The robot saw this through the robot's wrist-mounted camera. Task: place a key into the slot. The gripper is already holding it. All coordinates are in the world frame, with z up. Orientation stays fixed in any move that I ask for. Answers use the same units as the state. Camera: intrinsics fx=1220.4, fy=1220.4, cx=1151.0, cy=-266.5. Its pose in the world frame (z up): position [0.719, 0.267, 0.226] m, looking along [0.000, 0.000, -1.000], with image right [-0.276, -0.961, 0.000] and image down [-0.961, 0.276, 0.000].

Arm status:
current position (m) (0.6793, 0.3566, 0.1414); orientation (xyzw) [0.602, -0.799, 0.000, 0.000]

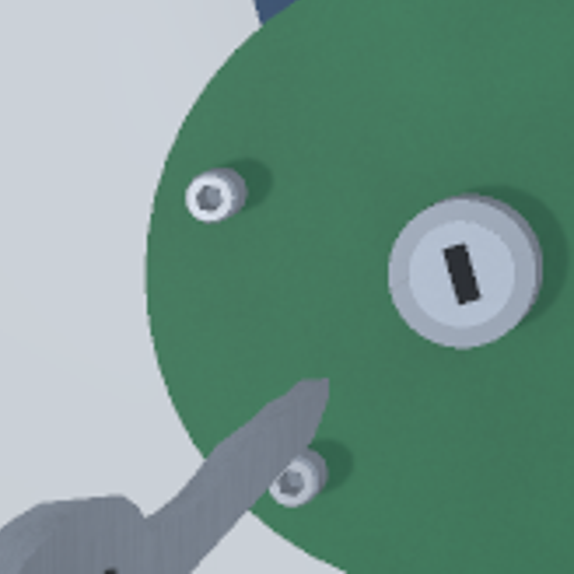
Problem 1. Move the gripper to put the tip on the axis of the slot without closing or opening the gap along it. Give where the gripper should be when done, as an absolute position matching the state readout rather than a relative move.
(0.6797, 0.3557, 0.1414)
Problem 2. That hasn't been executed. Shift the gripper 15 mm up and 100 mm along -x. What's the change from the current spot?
(-0.1000, 0.0000, 0.0150)
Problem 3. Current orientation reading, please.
[0.602, -0.799, 0.000, 0.000]
